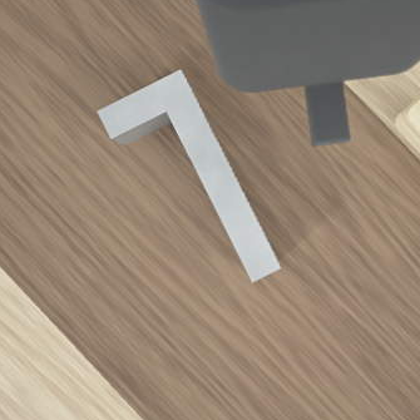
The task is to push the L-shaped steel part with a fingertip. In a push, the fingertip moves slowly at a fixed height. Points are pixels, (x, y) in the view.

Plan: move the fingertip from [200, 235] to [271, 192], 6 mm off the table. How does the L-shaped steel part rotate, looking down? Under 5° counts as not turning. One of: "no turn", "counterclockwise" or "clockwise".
counterclockwise
